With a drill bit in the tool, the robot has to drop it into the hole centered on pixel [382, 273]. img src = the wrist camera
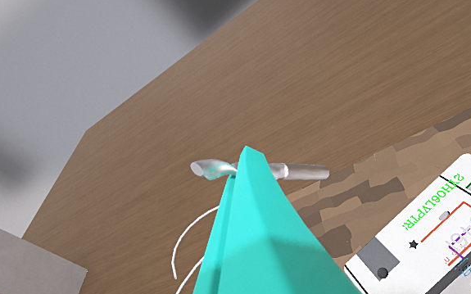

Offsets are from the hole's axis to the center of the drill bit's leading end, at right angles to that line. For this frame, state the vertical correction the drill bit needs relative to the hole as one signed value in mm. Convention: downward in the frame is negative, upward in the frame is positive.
-5 mm
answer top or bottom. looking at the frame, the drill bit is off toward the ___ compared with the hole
top
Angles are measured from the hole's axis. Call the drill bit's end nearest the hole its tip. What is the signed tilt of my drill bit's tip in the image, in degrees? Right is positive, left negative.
12°
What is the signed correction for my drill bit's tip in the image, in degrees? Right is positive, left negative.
-12°
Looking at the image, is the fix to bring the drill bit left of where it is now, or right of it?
The fix is to bring it left.
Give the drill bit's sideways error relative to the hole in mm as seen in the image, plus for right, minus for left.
+12 mm
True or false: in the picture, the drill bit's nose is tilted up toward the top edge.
True
